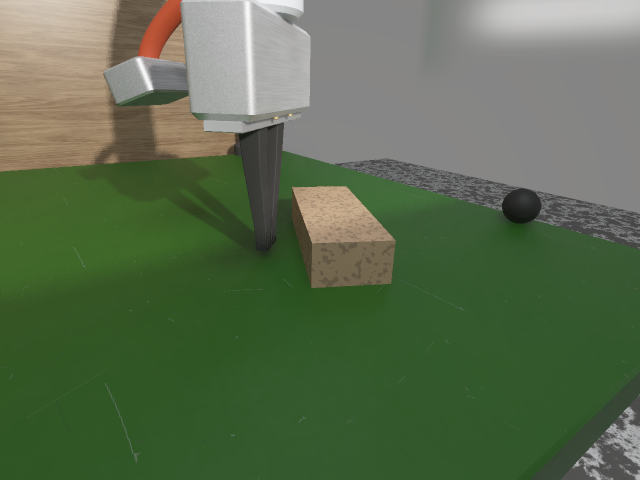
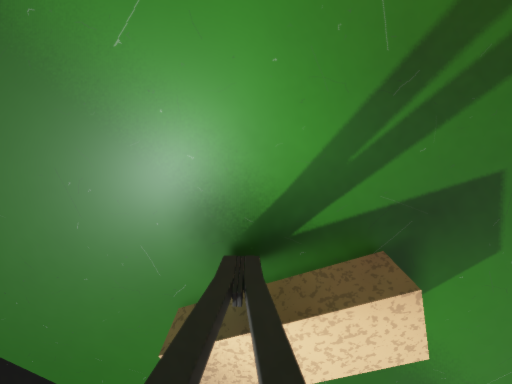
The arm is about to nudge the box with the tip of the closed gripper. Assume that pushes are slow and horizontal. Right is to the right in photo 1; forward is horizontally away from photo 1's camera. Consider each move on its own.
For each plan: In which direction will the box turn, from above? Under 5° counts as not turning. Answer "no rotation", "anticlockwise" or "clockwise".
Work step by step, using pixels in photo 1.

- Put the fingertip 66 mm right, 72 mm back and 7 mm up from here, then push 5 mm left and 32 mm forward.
Center of mass: [332, 226]
Path: [360, 282] to [348, 259]
The line of the push goes through the center of mass.
That leaves almost no lever to turn it.
Answer: no rotation

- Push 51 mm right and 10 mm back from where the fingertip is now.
Center of mass: [332, 226]
Path: [266, 245] to [331, 251]
Looking along the push, its line passes 31 mm right of the center of mass.
Pushing on the right turns it counterclockwise.
Answer: anticlockwise

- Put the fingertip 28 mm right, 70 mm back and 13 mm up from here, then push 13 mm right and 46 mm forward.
Center of mass: [332, 226]
Path: [296, 271] to [318, 243]
Looking along the push, its line passes 1 mm right of the center of mass.
The fingertip meets that side 64° from head-on, so it slides along it, and the force ends up right of the center of mass.
That turns it counterclockwise.
Answer: anticlockwise
